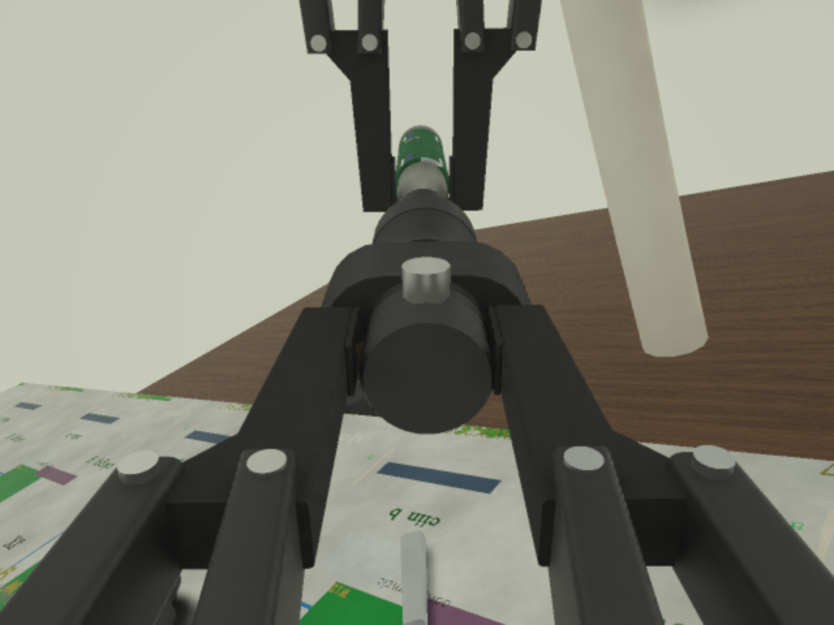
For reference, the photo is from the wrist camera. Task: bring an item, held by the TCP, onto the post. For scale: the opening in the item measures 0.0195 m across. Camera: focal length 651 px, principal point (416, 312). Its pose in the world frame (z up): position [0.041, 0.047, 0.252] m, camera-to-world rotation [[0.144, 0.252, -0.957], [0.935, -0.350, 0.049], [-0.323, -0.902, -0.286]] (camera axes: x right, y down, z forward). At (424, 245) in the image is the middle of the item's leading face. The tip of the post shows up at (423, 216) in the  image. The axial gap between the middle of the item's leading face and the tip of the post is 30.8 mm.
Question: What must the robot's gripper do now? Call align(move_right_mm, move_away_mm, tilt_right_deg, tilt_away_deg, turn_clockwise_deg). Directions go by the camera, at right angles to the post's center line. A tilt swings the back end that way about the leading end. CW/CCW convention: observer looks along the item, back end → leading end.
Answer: align(-0.1, 0.5, 0, 0, 0)
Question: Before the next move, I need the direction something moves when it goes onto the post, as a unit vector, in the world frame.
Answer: [-0.98, 0.19, 0.10]
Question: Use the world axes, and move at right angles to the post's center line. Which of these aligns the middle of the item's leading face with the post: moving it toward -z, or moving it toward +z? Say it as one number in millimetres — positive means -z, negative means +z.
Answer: 0.4
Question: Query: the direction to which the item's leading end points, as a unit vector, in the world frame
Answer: [-0.98, 0.19, 0.11]
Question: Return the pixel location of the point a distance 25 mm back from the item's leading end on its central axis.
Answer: (425, 278)
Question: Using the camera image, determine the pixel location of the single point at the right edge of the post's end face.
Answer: (451, 215)
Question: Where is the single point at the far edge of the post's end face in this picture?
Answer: (424, 243)
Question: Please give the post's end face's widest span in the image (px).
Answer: 57
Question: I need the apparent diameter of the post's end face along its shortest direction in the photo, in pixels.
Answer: 55
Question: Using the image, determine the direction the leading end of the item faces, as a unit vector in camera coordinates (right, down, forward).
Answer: [0.00, -0.41, 0.91]
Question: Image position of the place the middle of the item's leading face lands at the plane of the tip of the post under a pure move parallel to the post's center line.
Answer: (423, 215)
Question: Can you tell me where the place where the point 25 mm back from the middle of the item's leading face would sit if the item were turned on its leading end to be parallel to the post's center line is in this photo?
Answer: (425, 277)
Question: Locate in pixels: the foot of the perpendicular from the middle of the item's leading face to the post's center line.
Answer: (424, 247)
